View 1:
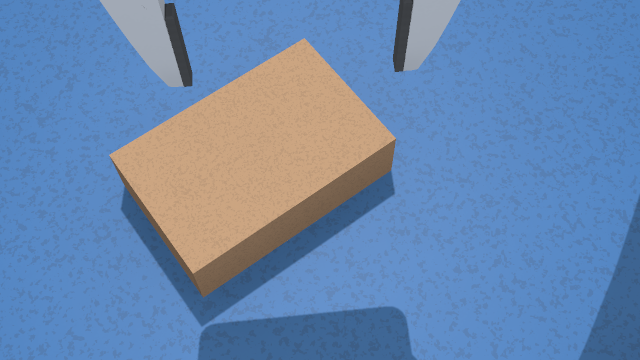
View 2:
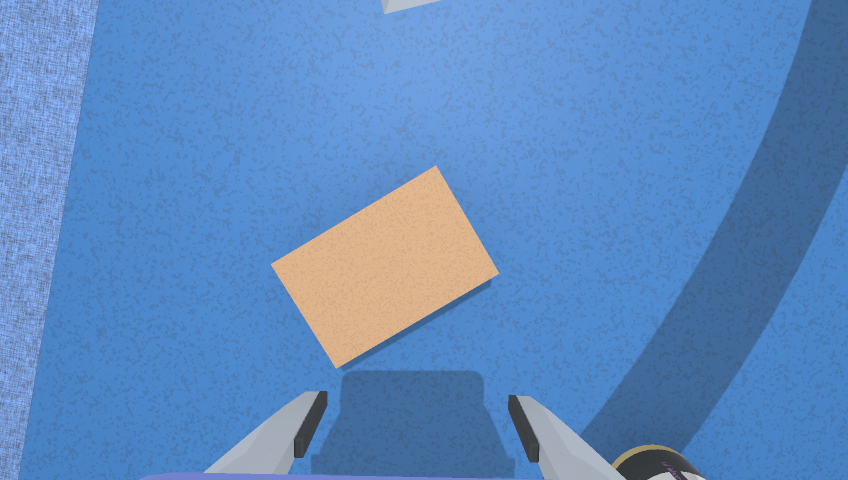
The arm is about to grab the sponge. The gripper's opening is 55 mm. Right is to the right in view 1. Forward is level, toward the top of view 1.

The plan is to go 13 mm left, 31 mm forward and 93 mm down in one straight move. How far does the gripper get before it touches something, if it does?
About 93 mm
